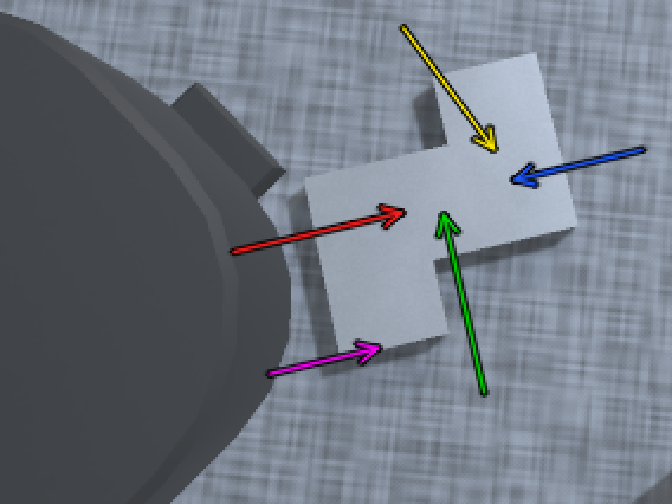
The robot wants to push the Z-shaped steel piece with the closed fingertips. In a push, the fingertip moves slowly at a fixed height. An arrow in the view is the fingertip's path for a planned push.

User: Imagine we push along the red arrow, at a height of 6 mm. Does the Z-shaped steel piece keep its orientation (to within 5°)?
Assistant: Yes

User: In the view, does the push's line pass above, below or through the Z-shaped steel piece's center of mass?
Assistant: Through it

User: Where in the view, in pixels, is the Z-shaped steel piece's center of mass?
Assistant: (441, 203)

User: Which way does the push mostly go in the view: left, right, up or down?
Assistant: right

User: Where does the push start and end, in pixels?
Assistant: From (233, 252) to (401, 212)
